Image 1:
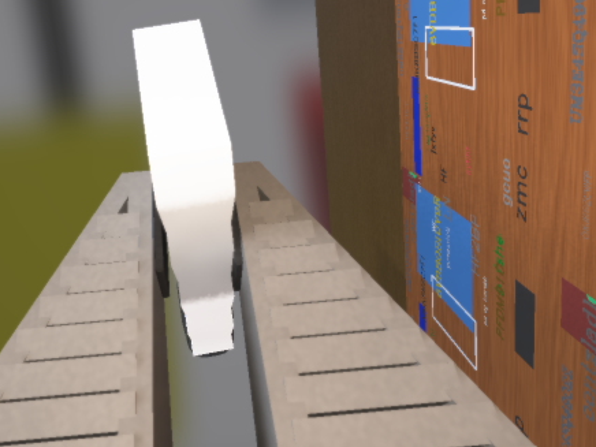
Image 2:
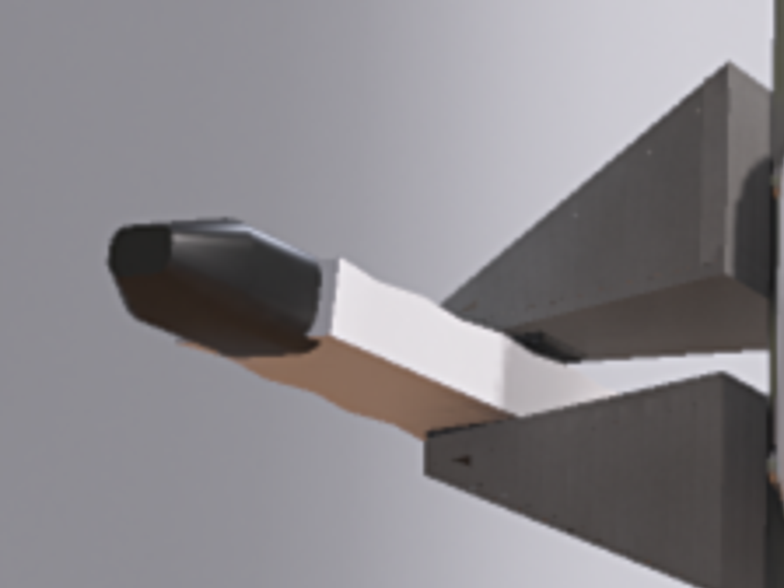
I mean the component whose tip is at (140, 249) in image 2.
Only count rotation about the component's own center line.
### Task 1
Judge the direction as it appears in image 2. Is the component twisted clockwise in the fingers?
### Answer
Yes

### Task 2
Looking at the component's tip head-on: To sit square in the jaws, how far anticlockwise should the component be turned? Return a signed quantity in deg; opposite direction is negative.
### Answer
+5

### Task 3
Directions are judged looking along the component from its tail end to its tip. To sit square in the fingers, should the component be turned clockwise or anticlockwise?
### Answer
Clockwise

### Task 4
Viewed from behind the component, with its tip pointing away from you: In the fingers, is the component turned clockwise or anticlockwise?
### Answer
Anticlockwise
